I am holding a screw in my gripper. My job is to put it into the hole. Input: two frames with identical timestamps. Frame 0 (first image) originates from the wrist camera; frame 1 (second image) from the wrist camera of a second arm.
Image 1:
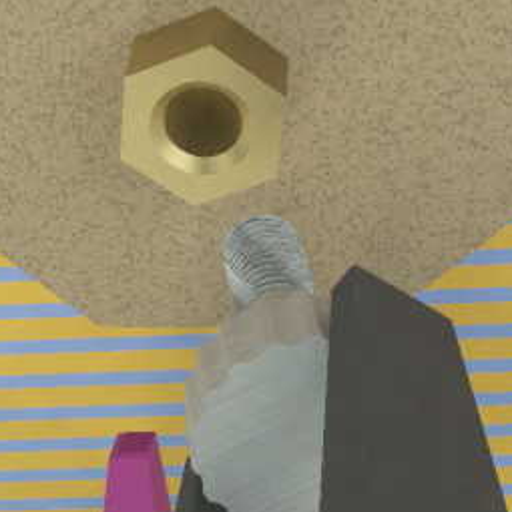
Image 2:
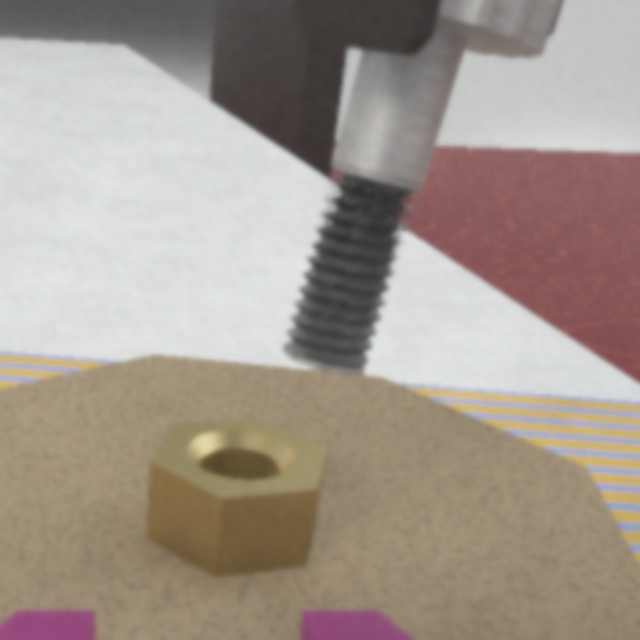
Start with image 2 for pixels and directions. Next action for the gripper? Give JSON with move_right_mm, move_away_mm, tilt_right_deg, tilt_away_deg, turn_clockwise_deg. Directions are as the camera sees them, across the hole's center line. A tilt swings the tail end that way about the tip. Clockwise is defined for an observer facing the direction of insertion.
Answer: {"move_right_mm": -9.9, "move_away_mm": 8.7, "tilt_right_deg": -8, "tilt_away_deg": -9, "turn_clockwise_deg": 0}
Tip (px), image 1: [260, 247]
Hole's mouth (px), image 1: [202, 129]
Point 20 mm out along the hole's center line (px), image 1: [193, 199]
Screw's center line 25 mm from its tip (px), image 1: [282, 330]
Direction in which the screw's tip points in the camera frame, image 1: [-0.15, -0.53, 0.83]
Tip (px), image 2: [322, 362]
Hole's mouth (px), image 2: [241, 454]
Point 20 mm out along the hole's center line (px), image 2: [254, 327]
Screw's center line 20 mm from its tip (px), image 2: [367, 208]
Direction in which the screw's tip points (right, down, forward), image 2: [-0.23, 0.89, 0.39]
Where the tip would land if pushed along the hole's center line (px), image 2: [304, 488]
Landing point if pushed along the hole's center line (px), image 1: [264, 179]

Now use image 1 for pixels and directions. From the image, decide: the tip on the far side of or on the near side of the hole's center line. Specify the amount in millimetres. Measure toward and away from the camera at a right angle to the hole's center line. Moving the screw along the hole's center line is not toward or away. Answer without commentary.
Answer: 7.9 mm to the far side
